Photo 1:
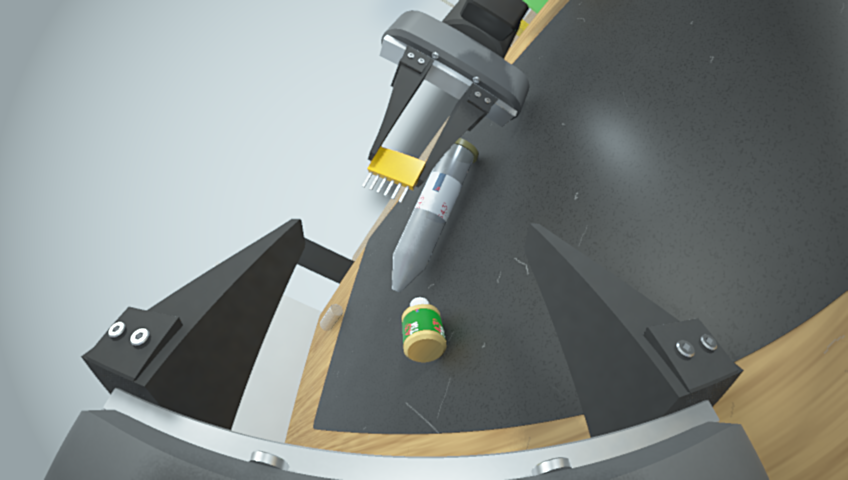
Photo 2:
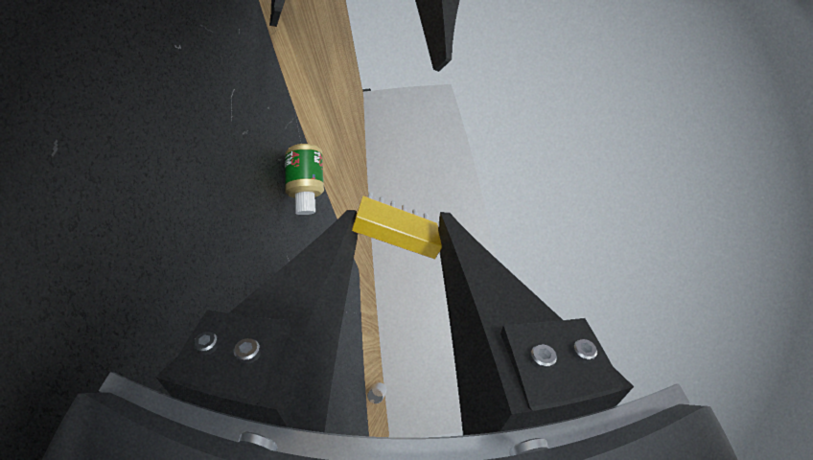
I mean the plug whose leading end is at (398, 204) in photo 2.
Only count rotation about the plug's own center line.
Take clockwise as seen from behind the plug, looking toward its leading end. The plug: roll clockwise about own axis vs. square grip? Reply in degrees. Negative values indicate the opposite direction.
21
